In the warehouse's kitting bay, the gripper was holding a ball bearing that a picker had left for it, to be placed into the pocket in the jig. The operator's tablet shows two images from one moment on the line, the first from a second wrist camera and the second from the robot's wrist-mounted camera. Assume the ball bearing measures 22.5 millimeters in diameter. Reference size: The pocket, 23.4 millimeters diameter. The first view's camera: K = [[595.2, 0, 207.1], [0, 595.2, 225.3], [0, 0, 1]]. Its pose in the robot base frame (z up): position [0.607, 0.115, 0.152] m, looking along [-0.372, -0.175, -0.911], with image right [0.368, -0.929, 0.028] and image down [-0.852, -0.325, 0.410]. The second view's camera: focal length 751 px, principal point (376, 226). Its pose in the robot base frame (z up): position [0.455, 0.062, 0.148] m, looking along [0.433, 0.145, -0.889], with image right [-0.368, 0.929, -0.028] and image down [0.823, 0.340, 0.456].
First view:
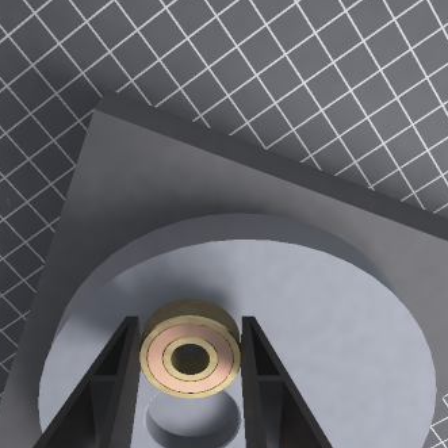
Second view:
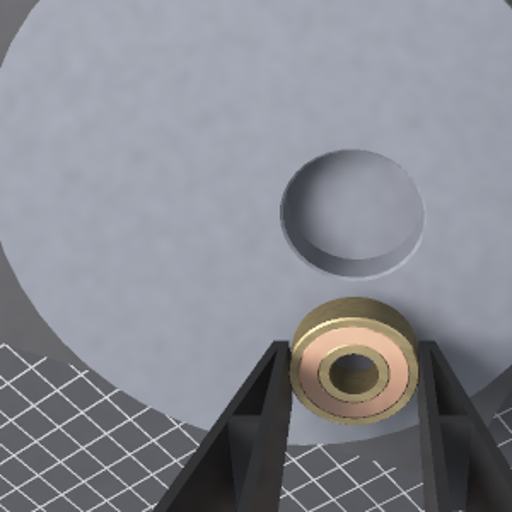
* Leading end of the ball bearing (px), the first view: (191, 340)
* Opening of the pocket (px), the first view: (192, 420)
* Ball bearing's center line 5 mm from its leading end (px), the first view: (190, 354)
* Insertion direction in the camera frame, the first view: [-0.03, -0.41, 0.91]
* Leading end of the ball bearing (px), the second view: (354, 351)
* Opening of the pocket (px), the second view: (353, 218)
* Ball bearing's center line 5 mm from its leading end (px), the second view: (354, 368)
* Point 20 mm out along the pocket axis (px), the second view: (345, 281)
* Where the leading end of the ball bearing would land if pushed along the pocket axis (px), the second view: (355, 344)
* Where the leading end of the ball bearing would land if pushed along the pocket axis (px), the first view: (191, 335)
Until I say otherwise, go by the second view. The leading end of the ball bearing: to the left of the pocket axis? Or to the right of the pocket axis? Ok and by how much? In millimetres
2.6 mm right
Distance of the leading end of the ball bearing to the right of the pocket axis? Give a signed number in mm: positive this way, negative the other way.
2.6
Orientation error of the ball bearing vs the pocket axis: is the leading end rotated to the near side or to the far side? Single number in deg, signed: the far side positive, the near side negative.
1.6
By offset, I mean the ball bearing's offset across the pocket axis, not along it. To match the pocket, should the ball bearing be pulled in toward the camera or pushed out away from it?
Pulled in
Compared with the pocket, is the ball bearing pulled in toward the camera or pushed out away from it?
Pushed out
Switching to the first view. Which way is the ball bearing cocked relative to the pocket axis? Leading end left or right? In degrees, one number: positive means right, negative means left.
1.6
